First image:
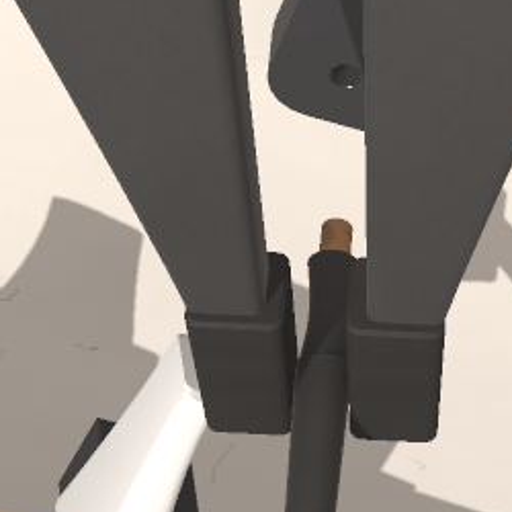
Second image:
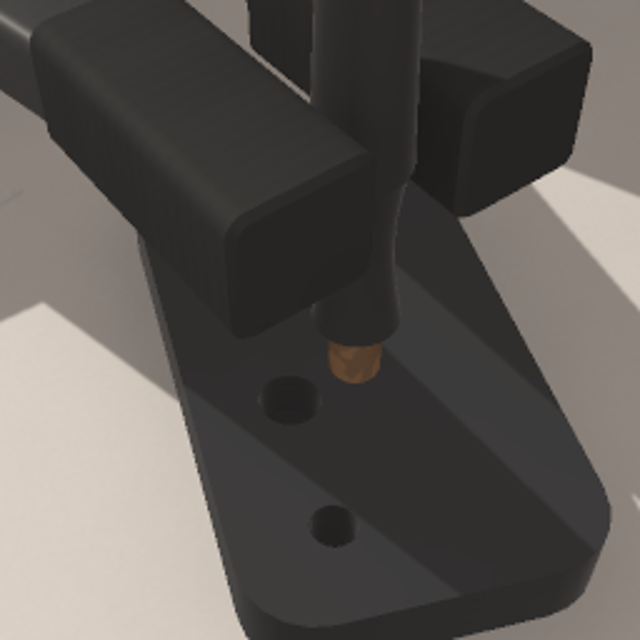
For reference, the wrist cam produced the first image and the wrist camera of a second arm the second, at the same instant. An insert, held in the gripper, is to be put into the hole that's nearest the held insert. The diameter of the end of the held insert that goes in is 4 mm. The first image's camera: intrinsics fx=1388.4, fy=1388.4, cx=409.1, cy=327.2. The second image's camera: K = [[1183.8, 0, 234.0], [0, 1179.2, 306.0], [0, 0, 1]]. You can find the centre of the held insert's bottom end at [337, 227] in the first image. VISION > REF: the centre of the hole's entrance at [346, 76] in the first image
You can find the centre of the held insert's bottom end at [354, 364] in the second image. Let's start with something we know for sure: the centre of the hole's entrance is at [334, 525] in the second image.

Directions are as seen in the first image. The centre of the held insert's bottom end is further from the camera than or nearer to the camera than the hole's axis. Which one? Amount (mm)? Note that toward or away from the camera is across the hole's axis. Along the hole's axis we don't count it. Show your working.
The first image: leading end at [337, 227], hole at [346, 76]
The second image: leading end at [354, 364], hole at [334, 525]
Let g be the gap along the axis, d the offset away from the first image's camera, and s the offset to the right in the first image
s ≈ 0.1 mm
In the first image it looks 19.0 mm out along the axis: 0.73 g + 0.68 d = 19.0
In the second image it looks 12.5 mm out along the axis: 0.53 g - 0.68 d + 0.51 s = 12.5
Solving: g = 25.0 mm, d = 1.1 mm
Answer: Further, 1.1 mm
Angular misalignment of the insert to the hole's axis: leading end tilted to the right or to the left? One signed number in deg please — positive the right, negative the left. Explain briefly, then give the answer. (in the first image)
Leading end at [337, 227]
30 mm back along its center line: [317, 433]
If it were straight, that would be at [324, 435]
The difference has a component of 6.8 px to the left
At about 8.66 px/mm, that's 6.8 / 8.66 = 0.8 mm
Its tail end leans asin(0.8 / 30) = 2° that way, so its leading end points to the right
Answer: 2
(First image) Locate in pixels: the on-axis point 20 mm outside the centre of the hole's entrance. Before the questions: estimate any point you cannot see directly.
[338, 191]
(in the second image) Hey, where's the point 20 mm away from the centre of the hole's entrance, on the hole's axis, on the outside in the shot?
[342, 394]
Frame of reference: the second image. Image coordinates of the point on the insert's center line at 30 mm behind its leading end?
[365, 43]
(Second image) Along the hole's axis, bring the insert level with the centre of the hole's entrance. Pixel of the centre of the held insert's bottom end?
[341, 533]
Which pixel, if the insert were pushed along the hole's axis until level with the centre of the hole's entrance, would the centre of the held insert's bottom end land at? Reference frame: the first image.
[346, 81]
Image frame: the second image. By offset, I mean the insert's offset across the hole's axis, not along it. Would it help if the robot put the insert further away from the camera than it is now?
Yes
